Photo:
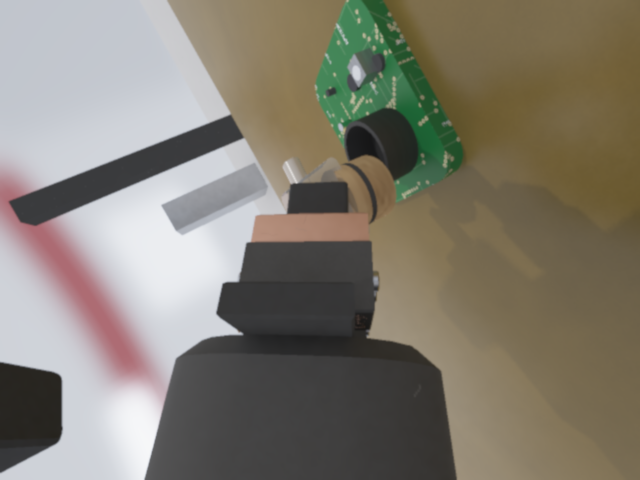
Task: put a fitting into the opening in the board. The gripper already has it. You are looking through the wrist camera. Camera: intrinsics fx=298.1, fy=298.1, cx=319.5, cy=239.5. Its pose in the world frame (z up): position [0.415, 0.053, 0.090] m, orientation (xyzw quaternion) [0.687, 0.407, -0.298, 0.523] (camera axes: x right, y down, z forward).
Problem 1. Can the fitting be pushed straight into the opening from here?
Not yet. Tilt the fitting's back end 3° toward the bottom of the picture and 4° away from the viewer, pivoting on its leading end. Move the fitting 12.1 mm toward the top of the picture and 8.6 mm away from the viewer. Then slide it straight in.

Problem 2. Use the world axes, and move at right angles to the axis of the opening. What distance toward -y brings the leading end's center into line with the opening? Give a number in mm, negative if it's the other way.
+7.2

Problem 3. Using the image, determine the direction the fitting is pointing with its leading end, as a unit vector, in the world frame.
[0.05, -0.07, -1.00]

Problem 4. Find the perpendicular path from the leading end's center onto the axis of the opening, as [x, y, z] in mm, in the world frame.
[-13.0, -7.2, 0.0]
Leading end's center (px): (375, 185)
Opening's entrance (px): (364, 157)
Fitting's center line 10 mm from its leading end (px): (354, 195)
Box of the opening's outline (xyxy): [346, 125, 385, 185]
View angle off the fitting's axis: 56°
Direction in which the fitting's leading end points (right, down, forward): [0.84, -0.42, 0.34]
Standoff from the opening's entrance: 6.3 mm
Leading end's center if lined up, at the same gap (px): (352, 163)
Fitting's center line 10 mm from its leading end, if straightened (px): (354, 196)
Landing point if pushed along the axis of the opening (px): (387, 178)
